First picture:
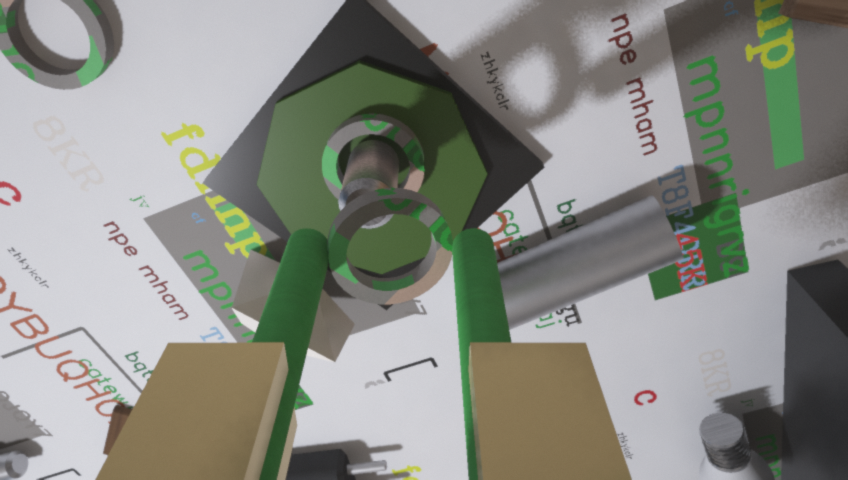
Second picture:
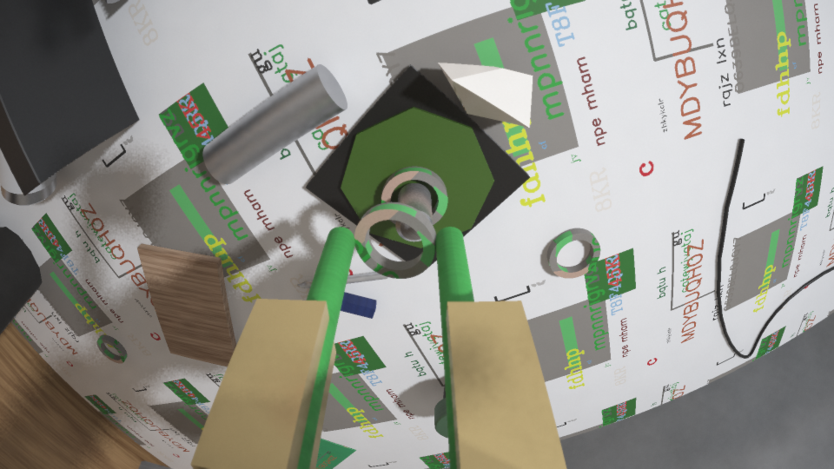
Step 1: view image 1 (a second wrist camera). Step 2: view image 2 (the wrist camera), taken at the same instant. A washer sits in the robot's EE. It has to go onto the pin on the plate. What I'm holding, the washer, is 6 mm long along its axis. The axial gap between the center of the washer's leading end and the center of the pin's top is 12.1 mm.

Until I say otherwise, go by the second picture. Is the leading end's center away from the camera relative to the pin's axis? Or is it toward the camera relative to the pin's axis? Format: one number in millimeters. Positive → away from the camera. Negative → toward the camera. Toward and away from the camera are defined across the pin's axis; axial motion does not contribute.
-3.0
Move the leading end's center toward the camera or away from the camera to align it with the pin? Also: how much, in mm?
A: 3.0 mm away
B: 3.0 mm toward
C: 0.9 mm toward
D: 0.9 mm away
A
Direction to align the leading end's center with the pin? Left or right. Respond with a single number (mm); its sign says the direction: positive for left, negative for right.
-6.5
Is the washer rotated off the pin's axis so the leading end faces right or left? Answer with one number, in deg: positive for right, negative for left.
11
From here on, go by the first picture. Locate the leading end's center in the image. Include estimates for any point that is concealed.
(388, 241)
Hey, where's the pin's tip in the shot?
(366, 207)
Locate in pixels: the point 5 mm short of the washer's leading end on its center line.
(391, 252)
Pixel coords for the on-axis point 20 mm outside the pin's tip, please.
(359, 247)
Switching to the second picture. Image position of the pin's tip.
(414, 228)
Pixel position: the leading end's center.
(397, 237)
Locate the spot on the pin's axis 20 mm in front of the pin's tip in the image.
(413, 256)
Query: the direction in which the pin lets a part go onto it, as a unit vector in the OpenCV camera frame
[0.00, -0.53, 0.85]
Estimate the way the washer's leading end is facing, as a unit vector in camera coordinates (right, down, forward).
[0.19, -0.53, 0.83]
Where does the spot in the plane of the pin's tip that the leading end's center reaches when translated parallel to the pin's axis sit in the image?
(398, 221)
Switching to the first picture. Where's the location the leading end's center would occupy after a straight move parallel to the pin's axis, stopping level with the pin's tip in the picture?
(390, 218)
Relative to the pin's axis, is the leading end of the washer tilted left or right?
Left
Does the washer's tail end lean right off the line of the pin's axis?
Yes
